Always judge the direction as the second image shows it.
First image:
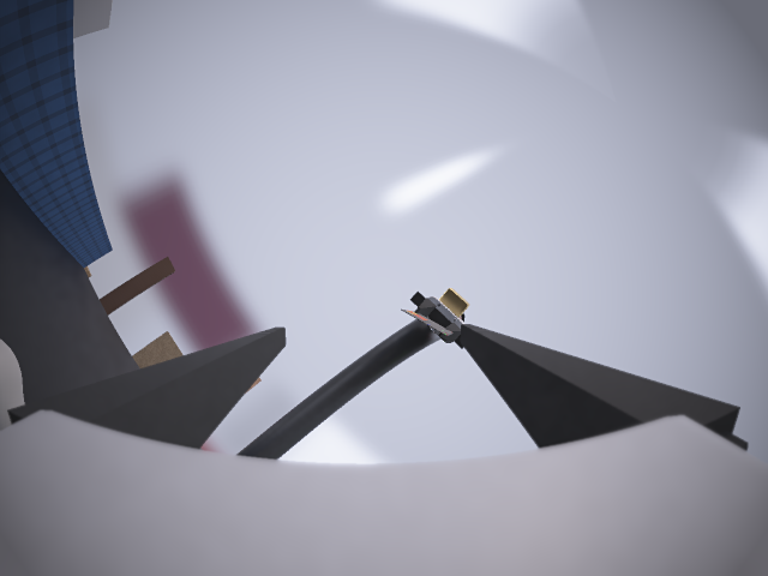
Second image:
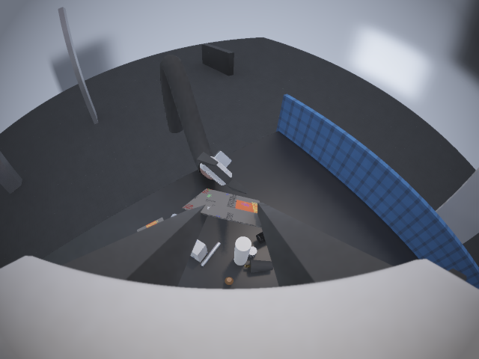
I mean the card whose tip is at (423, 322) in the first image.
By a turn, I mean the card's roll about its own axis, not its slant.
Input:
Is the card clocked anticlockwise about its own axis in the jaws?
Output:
no
